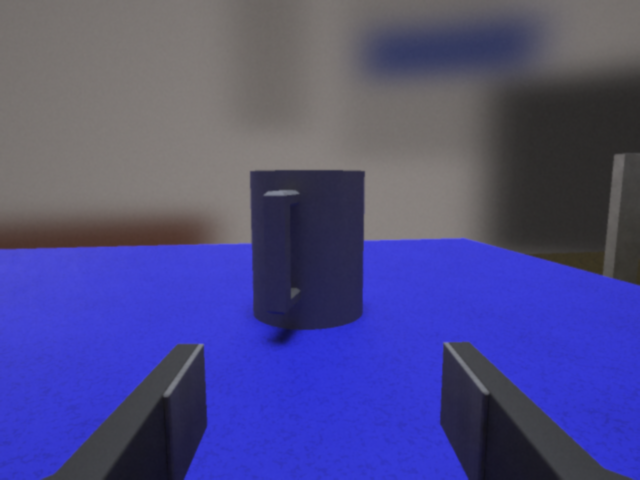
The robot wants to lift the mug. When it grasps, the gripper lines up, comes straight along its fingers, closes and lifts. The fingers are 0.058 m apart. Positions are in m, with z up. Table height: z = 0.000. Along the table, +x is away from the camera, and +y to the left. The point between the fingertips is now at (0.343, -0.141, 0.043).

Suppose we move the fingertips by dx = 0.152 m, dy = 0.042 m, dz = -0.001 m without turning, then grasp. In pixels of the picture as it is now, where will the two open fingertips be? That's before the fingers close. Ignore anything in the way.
(203, 264) and (299, 264)

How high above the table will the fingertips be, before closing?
0.042 m

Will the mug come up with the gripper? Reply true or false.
true

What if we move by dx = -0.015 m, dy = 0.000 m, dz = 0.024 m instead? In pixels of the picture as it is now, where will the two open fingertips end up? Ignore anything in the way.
(181, 310) and (467, 308)

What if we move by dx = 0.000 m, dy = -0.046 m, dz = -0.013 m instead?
(390, 434) and (619, 432)

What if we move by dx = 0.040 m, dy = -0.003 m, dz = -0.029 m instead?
(249, 408) and (414, 407)
